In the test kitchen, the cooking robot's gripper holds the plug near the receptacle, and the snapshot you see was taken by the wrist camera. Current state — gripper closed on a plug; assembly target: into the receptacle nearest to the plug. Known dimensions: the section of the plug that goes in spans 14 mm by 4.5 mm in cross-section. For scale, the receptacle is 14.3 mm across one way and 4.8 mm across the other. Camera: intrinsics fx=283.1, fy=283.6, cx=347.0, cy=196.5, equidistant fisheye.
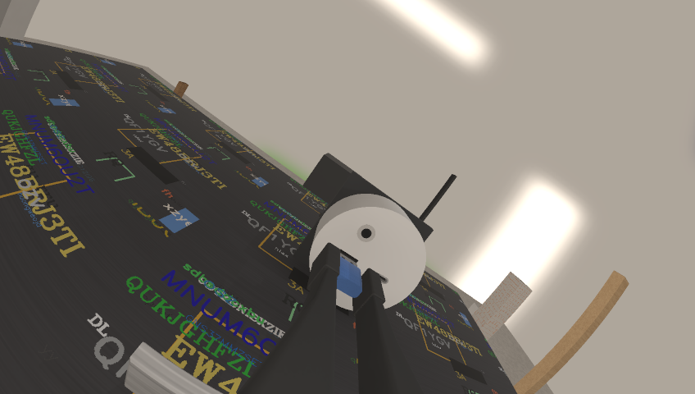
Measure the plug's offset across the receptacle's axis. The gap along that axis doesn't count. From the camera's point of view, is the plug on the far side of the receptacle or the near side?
The near side

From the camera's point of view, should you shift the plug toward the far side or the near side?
The far side

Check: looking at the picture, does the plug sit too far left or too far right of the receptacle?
Too far left

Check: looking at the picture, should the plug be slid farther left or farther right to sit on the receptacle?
Farther right
